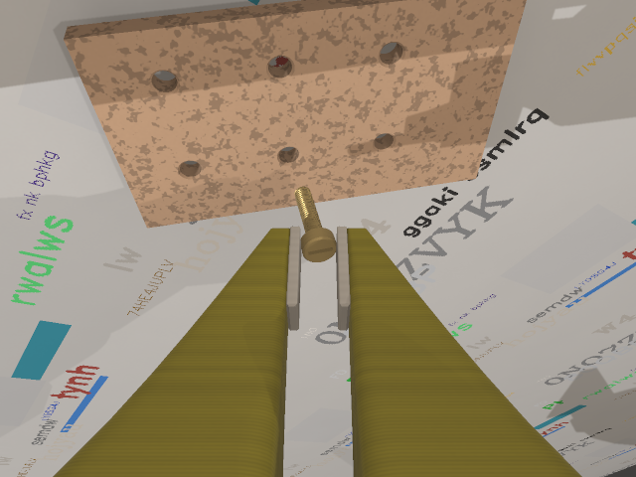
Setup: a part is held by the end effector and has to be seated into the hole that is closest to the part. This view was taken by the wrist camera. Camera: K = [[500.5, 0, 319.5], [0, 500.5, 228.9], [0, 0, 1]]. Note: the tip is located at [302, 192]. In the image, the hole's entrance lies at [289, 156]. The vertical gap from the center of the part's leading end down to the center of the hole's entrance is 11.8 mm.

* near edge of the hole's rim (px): [287, 148]
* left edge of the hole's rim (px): [279, 158]
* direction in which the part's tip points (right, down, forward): [-0.21, -0.67, 0.72]
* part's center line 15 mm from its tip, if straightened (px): [312, 239]
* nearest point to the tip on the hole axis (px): [296, 188]
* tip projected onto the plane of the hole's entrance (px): [295, 160]
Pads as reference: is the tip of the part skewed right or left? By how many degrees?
12° left
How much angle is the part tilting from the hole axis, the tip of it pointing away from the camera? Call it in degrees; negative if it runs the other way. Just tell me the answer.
6
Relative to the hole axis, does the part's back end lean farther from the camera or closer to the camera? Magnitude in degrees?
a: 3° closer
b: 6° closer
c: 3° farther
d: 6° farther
b
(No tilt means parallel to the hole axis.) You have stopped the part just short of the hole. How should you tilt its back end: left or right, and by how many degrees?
Left, 3°
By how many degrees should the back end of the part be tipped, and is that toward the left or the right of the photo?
3°, toward the left.
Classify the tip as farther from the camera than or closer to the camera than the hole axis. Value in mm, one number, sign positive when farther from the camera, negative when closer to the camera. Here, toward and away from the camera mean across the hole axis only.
2
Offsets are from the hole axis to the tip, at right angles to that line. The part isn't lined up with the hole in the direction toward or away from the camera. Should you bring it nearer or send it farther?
Nearer
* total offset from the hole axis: 2 mm
